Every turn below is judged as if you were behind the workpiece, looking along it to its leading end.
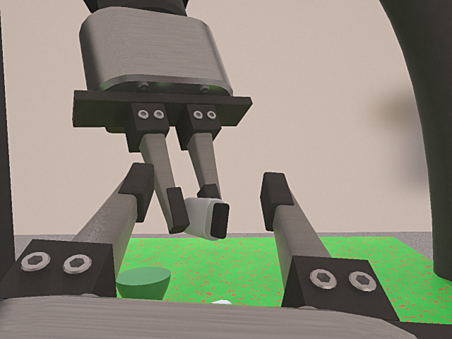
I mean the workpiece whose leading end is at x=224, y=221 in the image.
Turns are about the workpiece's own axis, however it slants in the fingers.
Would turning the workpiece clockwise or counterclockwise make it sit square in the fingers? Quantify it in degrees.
clockwise, 13 degrees
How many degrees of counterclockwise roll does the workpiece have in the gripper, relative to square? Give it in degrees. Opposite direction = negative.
13
